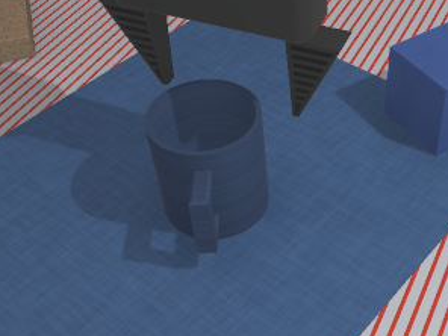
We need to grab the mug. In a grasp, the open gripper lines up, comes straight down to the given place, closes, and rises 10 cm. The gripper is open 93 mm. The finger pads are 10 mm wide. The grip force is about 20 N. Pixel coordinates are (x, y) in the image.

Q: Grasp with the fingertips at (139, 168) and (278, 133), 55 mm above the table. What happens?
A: It's held firmly, and lifts cleanly.
